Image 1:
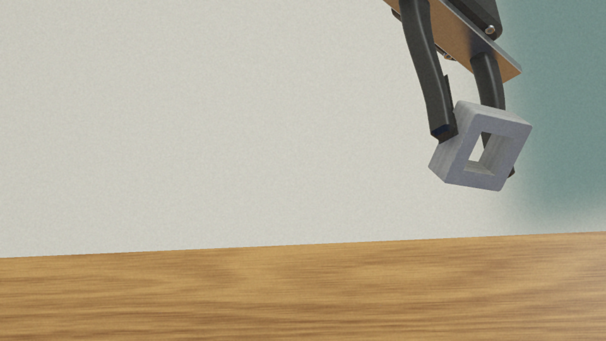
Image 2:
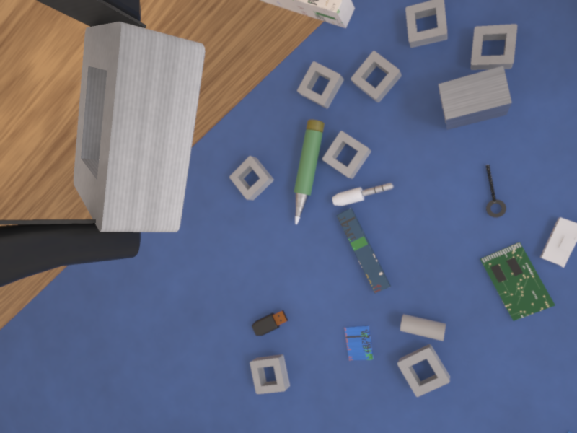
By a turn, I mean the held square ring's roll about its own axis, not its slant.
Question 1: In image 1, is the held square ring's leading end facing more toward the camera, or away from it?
Toward
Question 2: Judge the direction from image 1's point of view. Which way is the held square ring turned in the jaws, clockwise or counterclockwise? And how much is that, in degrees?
18.2 degrees counterclockwise
